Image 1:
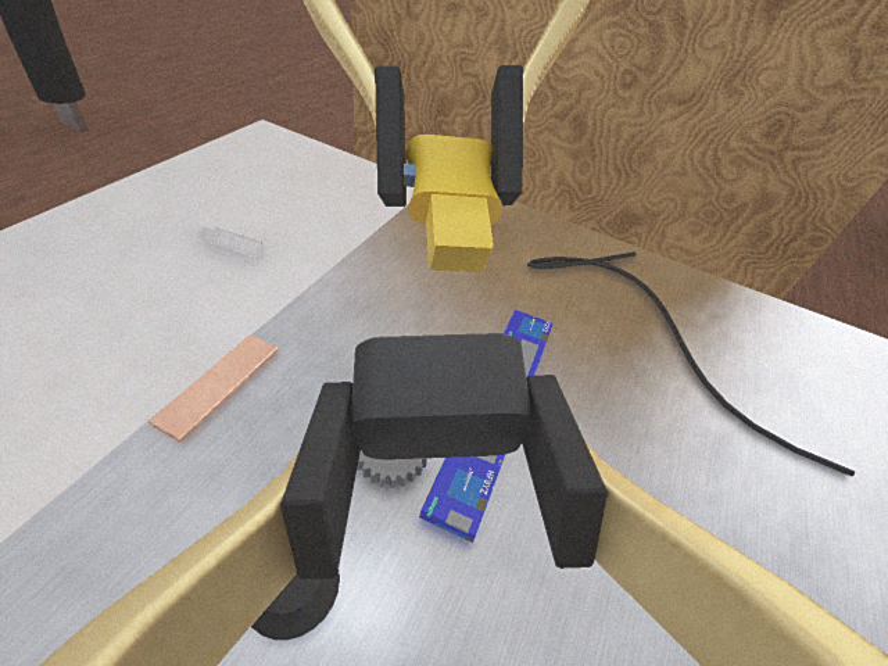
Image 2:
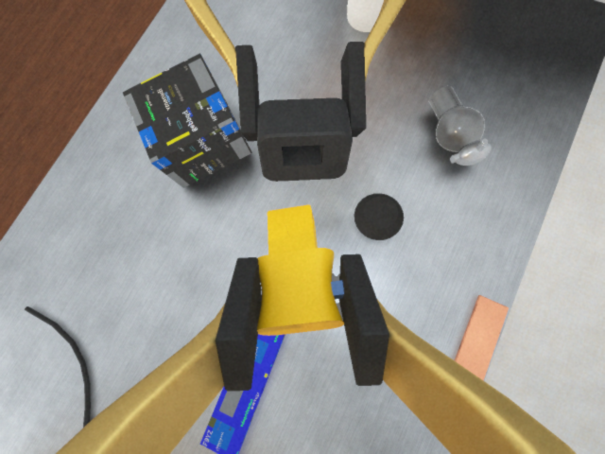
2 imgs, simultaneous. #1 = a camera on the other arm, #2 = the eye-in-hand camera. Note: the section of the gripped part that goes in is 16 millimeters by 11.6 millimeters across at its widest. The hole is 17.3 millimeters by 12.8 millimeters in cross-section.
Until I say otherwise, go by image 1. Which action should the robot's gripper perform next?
Roll the gripped part 9° clockwise, as seen from its tail end. Shift the gripped part 6.0 mm left and 1.7 mm away from the camera. Then push it straight in.

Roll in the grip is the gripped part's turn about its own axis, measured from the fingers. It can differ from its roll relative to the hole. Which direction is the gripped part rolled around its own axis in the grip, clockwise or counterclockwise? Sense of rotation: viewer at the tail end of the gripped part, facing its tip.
Counterclockwise

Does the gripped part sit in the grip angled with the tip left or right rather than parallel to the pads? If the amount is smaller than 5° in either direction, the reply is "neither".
neither
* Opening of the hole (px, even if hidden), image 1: (442, 358)
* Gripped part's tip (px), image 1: (460, 259)
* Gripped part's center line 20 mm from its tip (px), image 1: (455, 205)
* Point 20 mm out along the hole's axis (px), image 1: (440, 292)
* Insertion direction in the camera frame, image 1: [0.04, 0.86, -0.50]
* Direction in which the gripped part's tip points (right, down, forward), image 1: [0.06, 0.88, -0.48]
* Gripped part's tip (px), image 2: (291, 215)
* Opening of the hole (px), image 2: (302, 156)
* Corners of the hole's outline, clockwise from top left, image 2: (281, 146), (323, 145), (321, 164), (283, 166)
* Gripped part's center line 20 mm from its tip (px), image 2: (295, 264)
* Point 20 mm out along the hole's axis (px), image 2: (305, 195)
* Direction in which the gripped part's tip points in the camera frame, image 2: [-0.08, -0.87, 0.48]
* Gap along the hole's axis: 29.7 mm
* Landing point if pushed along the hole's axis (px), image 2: (288, 153)
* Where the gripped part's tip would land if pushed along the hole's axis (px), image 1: (467, 354)
